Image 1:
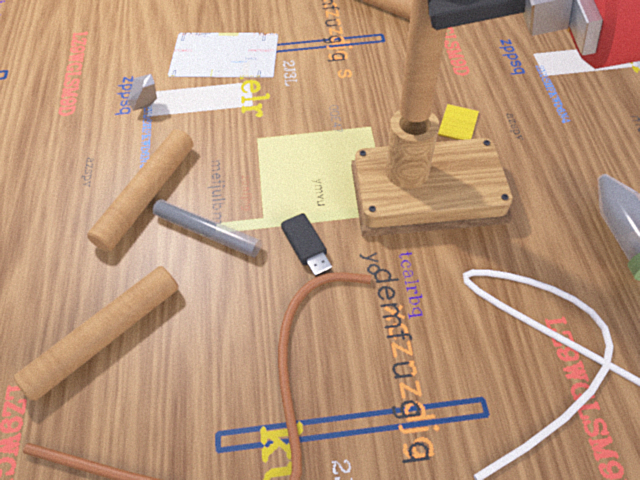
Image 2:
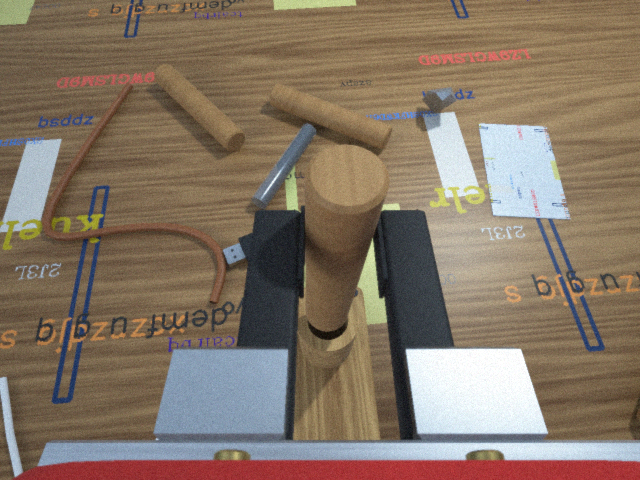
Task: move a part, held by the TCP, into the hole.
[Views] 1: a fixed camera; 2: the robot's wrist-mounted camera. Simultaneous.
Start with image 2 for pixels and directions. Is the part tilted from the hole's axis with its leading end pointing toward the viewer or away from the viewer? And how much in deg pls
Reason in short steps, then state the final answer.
If it were straight, the part would be seen about 17° from end-on
It's seen about 17° from end-on
Its upper end leans 17 - 17 = 0°
So: 0 degrees
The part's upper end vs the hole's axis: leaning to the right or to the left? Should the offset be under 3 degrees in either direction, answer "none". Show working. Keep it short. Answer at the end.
Leading end at (326, 310)
50 mm back along its center line: (333, 265)
If it were straight, that would be at (329, 265)
The difference has a component of 4.3 px to the right
At about 3.07 px/mm, that's 4.3 / 3.07 = 1.4 mm
Its upper end leans asin(1.4 / 50) = 2° that way, so its leading end points to the left
So: none
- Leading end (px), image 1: (415, 112)
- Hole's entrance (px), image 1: (414, 123)
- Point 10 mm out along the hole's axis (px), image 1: (416, 111)
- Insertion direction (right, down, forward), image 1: [0.02, 0.54, 0.84]
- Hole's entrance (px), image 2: (327, 319)
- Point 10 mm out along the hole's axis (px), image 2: (328, 312)
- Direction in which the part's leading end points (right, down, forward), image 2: [-0.03, 0.46, 0.89]
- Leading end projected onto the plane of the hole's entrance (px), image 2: (326, 317)
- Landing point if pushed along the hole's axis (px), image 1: (413, 124)
